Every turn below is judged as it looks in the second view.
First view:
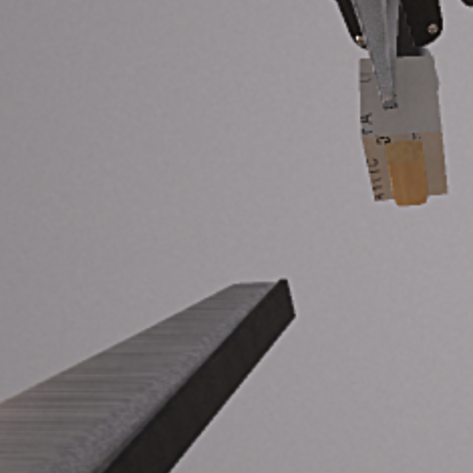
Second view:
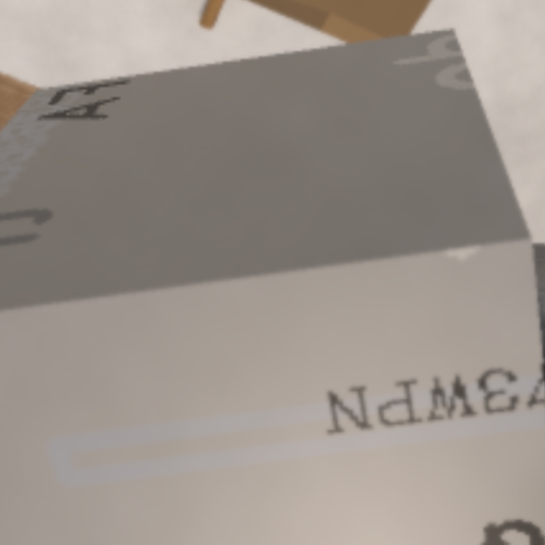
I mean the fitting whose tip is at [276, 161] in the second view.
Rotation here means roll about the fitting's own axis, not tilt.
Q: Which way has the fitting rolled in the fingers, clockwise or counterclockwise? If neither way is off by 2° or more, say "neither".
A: Counterclockwise
